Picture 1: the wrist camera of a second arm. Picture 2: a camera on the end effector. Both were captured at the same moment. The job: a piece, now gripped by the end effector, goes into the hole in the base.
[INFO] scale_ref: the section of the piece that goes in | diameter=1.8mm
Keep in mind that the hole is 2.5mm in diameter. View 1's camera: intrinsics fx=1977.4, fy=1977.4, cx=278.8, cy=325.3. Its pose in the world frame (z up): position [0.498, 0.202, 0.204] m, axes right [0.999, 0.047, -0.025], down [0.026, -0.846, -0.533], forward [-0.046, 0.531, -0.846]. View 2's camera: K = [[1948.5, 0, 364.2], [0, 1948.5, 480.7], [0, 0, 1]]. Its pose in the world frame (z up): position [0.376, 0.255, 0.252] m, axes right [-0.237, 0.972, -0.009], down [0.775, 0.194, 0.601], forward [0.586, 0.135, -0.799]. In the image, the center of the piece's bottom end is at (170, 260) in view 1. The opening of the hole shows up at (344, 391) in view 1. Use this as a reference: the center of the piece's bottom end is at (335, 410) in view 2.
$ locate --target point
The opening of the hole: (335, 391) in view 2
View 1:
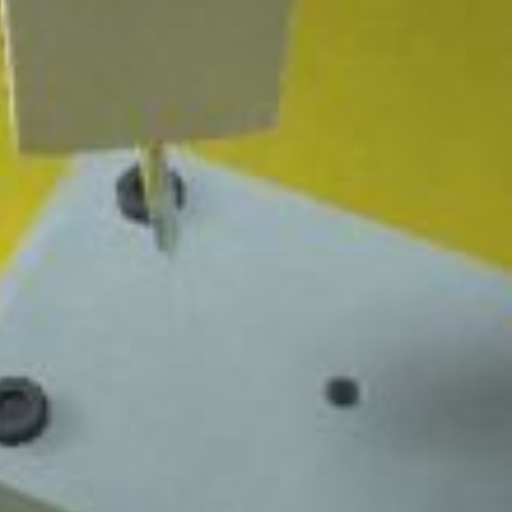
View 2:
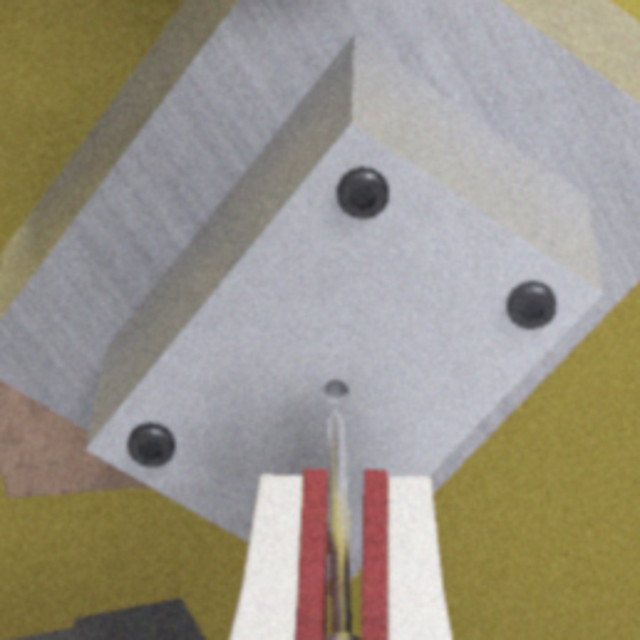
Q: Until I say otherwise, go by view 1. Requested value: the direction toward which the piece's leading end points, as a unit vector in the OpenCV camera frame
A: [0.05, 0.56, 0.83]
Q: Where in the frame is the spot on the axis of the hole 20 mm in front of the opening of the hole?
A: (345, 243)
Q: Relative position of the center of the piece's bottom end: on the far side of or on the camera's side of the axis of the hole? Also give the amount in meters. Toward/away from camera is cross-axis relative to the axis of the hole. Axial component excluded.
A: 0.001 m to the camera's side
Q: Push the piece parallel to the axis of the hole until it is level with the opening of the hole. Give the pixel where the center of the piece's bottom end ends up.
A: (190, 413)
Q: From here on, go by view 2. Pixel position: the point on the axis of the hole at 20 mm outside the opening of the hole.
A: (331, 500)
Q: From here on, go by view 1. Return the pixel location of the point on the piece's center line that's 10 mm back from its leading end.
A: (155, 168)
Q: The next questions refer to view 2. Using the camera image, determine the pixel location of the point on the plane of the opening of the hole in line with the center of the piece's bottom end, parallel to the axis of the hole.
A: (339, 299)
